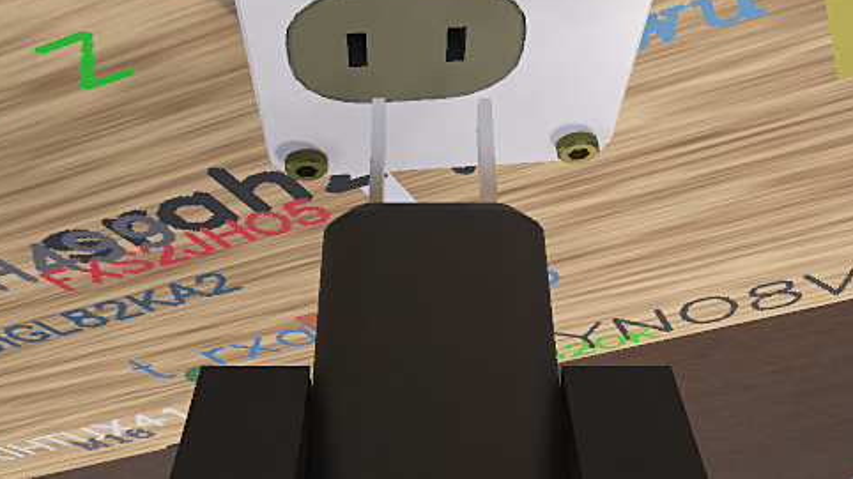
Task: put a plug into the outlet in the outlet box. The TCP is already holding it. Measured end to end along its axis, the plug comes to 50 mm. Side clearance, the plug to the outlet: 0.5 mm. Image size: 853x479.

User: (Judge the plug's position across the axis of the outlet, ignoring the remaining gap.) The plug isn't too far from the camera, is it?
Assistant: Yes, it is.

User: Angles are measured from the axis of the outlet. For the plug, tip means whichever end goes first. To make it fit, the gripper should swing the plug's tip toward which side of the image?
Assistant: Left

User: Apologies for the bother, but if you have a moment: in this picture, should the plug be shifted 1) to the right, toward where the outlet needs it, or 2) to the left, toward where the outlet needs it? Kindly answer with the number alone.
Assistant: 2

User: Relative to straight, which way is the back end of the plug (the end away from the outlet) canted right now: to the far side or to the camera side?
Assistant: Camera side

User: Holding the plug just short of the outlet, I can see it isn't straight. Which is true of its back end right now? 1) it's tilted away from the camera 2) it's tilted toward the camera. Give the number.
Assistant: 2
